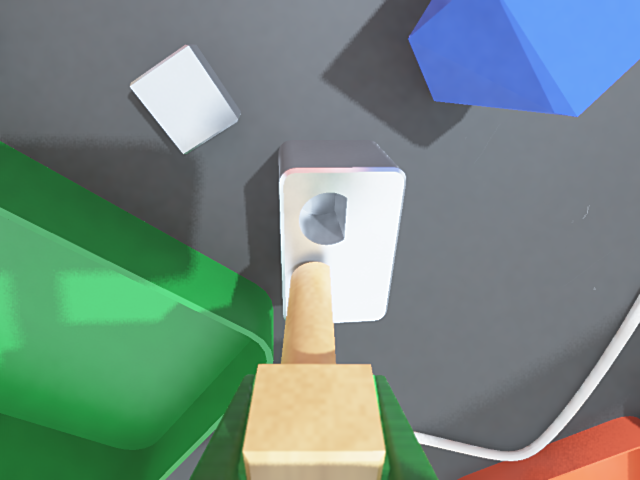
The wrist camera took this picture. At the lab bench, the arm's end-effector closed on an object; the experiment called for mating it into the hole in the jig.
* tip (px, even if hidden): [315, 281]
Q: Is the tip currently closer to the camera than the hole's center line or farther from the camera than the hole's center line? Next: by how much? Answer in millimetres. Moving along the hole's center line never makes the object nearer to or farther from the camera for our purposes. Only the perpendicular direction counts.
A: farther, 20.2 mm
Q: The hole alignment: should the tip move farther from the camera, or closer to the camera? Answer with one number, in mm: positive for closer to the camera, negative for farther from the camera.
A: 20.2
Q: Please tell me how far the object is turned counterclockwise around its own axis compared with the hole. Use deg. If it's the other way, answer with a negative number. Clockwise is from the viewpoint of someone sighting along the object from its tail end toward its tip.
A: 1
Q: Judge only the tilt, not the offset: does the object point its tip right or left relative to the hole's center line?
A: right
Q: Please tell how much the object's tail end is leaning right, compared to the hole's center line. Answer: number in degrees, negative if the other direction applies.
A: -6
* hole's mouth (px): [328, 219]
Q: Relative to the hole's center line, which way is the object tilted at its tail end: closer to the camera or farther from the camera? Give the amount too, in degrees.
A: closer, 1 deg
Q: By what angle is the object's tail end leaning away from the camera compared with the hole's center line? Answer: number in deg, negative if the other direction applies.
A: -1
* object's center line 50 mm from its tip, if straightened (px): [337, 417]
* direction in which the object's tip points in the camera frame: [-0.01, -0.49, 0.87]
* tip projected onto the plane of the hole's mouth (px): [314, 276]
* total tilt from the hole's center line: 6 deg
